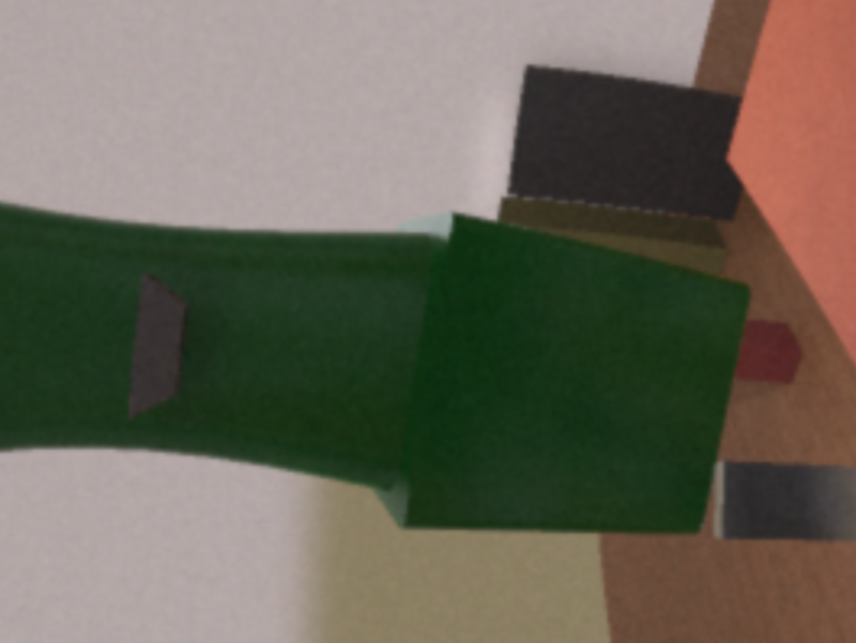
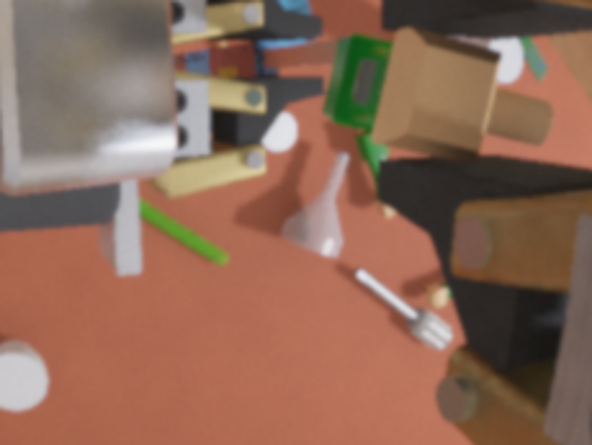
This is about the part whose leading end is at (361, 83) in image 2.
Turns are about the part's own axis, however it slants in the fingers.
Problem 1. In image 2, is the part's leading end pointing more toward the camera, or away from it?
Away
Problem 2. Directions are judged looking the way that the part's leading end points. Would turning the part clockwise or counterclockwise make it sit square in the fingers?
Counterclockwise
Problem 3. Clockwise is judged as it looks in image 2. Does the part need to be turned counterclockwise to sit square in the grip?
Yes
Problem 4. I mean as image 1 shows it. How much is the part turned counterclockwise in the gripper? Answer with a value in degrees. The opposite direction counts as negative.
-12
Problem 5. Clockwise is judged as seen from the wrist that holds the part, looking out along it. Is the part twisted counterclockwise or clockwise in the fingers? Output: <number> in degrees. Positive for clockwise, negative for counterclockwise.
12
